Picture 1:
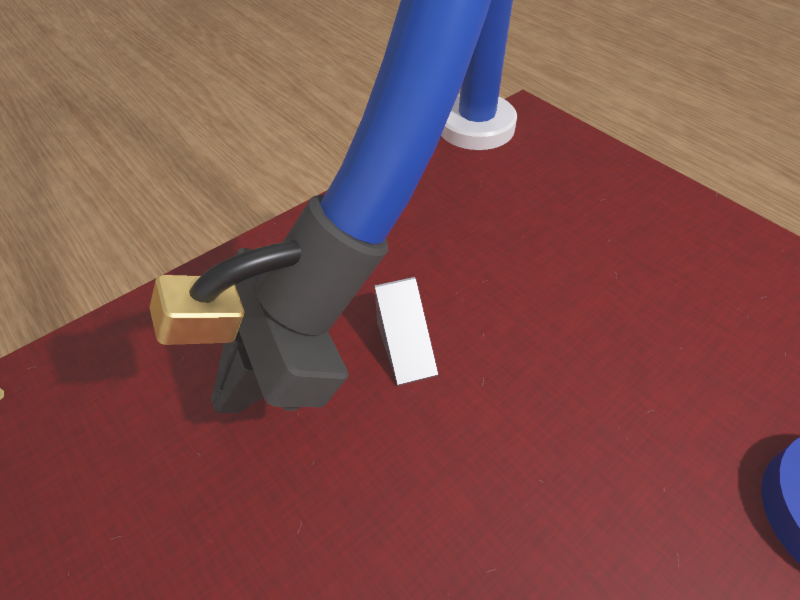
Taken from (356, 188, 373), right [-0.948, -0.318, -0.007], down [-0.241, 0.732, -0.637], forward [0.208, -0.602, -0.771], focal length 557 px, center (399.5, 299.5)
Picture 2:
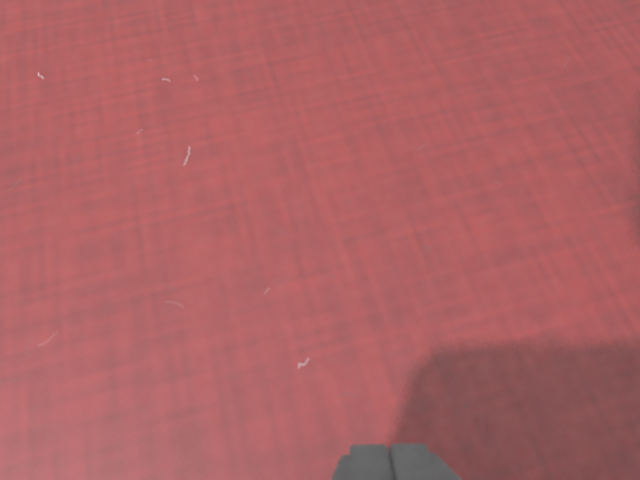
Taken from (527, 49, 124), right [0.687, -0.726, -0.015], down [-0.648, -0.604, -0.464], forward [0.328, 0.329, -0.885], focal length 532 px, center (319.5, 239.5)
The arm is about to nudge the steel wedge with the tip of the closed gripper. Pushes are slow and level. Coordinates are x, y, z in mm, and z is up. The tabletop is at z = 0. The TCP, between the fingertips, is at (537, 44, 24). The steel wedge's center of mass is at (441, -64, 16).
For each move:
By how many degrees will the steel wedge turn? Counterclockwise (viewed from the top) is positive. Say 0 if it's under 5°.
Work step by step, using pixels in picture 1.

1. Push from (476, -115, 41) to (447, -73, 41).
Center of mass: (403, 327)
Path: (381, 252) to (398, 297)
The line of the push goes through the center of mass.
That leaves almost no lever to turn it.
Answer: 0
